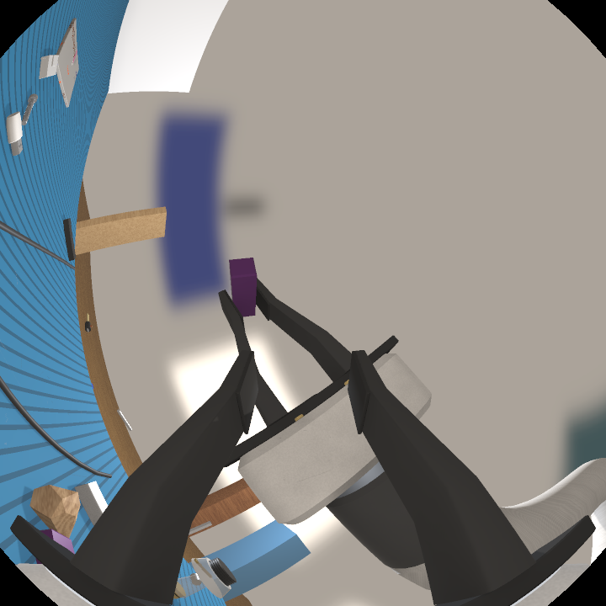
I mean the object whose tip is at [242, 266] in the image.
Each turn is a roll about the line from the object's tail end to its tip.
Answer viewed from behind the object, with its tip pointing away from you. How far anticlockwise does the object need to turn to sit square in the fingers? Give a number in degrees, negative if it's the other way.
-21
